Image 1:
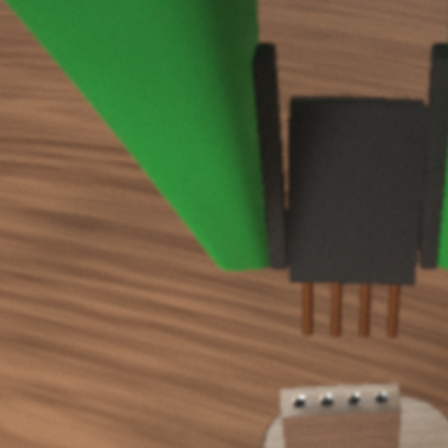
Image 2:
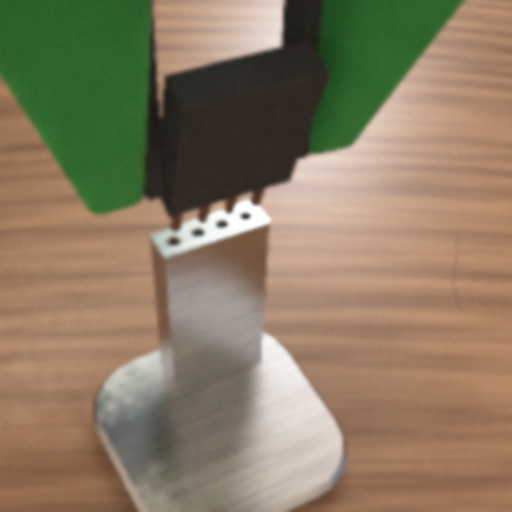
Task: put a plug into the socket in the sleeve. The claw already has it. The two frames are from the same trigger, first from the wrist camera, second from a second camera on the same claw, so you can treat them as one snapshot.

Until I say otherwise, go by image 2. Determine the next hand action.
Tilt the plug's top 5.9 degrees to the left and 19.3 degrees further from the camera, pivoting on its bottom. Roll it 3.6 degrees anticlockwise, as seen from its top. Move the plug 0.0007 m to the left and 0.0049 m further from the camera. Then slide it straight in.
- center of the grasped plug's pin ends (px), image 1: [349, 335]
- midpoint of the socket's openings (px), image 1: [340, 399]
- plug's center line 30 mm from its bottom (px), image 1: [358, 99]
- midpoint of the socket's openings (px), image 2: [210, 228]
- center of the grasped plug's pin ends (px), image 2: [215, 214]
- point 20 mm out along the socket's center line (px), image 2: [208, 107]
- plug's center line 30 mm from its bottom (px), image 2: [248, 71]
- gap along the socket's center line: 0.0070 m
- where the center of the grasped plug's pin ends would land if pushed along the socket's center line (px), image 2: [216, 254]
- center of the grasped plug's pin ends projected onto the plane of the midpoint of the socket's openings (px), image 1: [350, 372]
